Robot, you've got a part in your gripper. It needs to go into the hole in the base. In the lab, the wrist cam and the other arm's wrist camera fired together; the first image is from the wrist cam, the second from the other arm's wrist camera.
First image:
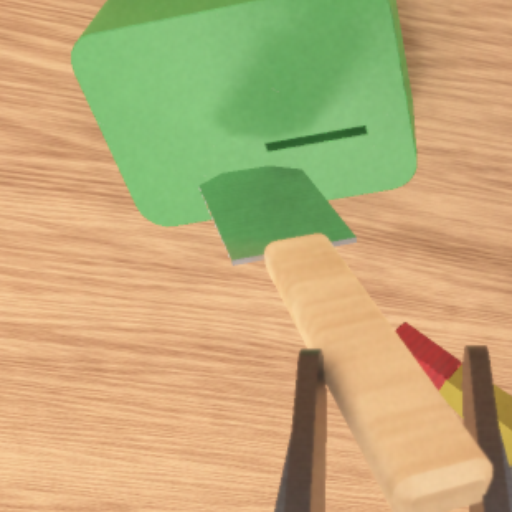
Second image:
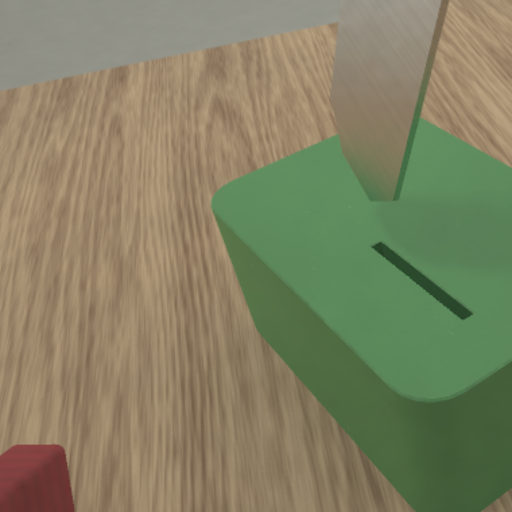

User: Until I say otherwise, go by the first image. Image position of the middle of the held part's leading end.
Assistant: (245, 170)
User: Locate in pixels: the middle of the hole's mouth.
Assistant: (316, 139)
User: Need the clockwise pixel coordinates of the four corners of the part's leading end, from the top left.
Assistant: (222, 173), (269, 165), (269, 167), (222, 175)
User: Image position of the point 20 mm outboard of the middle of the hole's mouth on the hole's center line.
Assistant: (311, 174)
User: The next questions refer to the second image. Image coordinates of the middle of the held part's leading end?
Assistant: (357, 176)
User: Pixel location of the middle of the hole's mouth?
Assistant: (418, 277)
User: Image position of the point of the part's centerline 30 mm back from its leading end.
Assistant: (381, 40)
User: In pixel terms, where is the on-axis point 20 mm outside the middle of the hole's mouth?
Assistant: (407, 186)
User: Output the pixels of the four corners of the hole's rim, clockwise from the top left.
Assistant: (370, 245), (380, 240), (473, 312), (462, 319)
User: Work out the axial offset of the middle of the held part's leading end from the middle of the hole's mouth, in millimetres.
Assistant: 13.2 mm
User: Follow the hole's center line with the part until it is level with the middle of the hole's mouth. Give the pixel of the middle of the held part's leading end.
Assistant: (367, 232)
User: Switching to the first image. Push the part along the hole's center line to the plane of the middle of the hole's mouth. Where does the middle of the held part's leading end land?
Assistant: (251, 147)
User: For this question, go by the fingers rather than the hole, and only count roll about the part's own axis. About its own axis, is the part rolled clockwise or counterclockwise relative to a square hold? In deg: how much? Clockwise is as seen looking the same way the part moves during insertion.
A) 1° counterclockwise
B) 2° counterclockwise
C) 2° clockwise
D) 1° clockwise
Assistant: B
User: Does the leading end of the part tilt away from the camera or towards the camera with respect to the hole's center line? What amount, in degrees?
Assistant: Away, 15°
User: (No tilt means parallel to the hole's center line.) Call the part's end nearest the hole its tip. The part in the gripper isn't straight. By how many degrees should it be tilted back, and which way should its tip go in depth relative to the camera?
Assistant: 15°, tip toward the camera
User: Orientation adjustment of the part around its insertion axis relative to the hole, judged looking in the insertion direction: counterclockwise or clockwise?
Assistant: counterclockwise
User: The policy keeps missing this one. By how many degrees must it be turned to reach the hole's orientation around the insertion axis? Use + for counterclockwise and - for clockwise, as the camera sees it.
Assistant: 9°
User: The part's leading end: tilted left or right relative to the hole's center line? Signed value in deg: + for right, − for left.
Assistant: -16
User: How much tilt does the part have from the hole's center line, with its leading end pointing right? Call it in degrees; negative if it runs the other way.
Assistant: -16
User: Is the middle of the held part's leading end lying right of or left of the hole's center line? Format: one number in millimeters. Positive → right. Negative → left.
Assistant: -17.2
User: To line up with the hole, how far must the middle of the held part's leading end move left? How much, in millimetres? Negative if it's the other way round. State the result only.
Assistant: -17.2
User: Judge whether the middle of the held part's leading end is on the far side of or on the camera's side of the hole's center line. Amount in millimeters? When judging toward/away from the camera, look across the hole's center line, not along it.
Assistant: Far side, 7.3 mm
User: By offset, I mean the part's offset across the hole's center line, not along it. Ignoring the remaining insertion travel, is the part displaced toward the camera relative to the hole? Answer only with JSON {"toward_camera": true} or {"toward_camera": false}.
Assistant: {"toward_camera": false}
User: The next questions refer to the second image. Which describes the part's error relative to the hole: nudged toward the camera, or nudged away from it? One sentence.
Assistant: It's nudged away from the camera.
